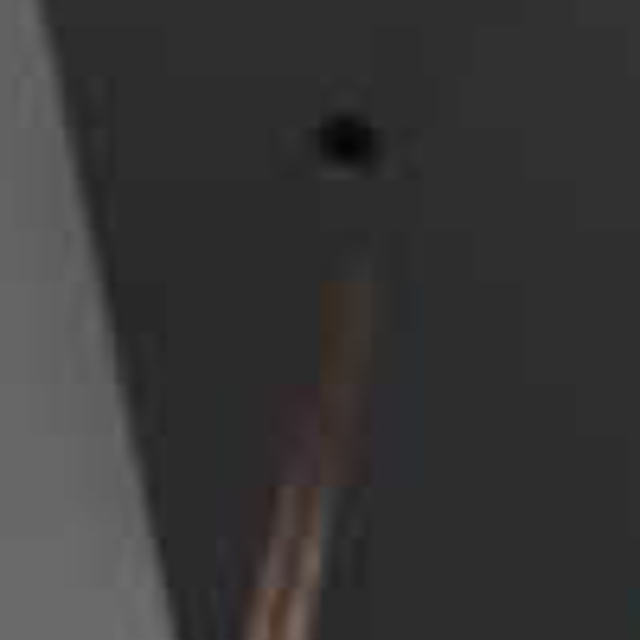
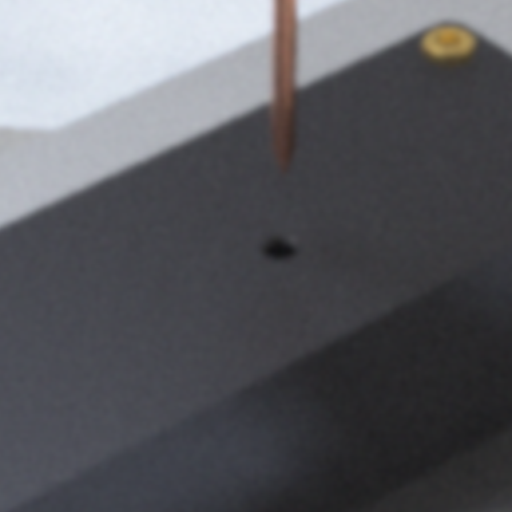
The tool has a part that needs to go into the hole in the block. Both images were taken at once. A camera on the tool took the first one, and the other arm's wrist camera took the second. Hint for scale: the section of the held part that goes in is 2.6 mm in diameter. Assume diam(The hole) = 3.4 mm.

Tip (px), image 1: (367, 244)
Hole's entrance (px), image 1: (344, 148)
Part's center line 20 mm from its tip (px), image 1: (322, 443)
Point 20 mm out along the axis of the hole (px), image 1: (297, 330)
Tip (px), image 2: (284, 174)
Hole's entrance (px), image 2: (280, 246)
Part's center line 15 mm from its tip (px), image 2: (284, 59)
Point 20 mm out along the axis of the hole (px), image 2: (280, 95)
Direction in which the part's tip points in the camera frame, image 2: [0.00, 0.80, 0.60]
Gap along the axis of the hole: 7.7 mm
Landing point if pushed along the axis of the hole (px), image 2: (283, 231)
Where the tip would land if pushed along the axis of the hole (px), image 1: (382, 178)

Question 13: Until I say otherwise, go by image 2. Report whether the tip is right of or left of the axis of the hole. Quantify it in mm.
0.4 mm right

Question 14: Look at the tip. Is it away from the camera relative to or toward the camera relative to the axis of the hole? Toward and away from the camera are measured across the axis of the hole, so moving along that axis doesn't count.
Away

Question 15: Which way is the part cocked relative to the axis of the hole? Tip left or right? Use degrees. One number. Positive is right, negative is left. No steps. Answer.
0
